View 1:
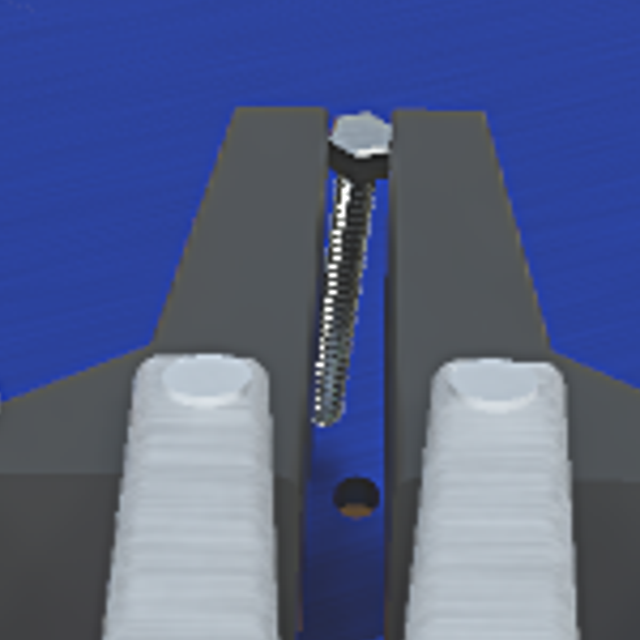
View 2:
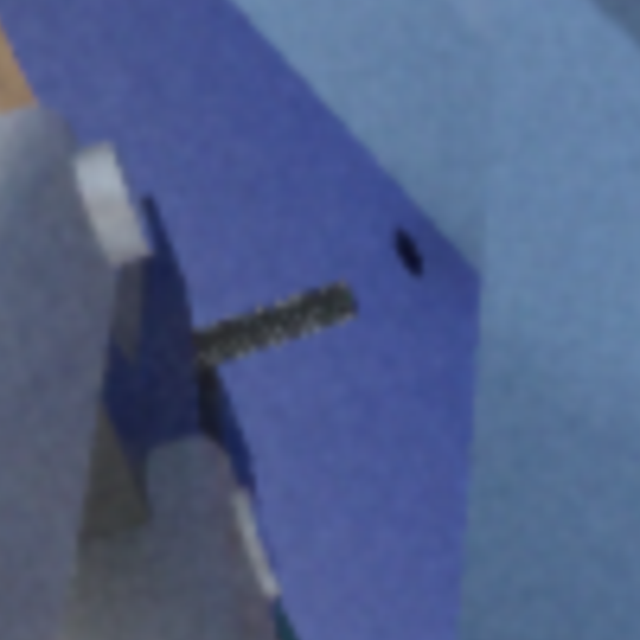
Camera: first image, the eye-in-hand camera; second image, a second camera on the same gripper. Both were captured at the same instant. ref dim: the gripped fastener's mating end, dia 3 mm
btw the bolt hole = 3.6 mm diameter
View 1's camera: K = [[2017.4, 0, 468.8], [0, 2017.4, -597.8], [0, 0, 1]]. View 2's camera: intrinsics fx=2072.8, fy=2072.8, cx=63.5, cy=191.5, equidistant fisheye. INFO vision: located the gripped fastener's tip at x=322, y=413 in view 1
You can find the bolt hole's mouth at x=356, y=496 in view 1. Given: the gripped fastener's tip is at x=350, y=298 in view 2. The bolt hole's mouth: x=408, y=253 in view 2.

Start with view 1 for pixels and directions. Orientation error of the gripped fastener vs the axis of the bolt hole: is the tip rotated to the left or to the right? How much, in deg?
5° left
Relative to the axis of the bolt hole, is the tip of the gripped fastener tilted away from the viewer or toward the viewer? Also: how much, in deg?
7° toward
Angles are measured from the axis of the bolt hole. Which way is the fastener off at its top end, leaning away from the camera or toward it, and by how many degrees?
Away from the camera, 7°
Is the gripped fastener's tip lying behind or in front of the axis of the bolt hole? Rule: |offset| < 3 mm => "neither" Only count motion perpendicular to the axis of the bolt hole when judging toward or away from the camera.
Behind
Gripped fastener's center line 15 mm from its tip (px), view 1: x=347, y=244
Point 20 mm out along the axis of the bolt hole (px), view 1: x=364, y=290
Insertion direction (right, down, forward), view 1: [-0.05, 0.93, 0.36]
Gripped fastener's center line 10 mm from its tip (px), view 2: x=205, y=347
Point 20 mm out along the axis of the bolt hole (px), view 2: x=124, y=393
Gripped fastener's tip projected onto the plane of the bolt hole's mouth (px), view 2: x=385, y=280
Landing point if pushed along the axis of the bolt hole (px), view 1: x=322, y=439
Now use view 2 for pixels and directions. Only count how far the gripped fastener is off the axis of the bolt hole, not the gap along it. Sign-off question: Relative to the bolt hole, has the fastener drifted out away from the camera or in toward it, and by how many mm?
Out away from the camera, 5.7 mm
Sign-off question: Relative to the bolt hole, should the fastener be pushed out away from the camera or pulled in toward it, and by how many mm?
In toward the camera, 5.7 mm
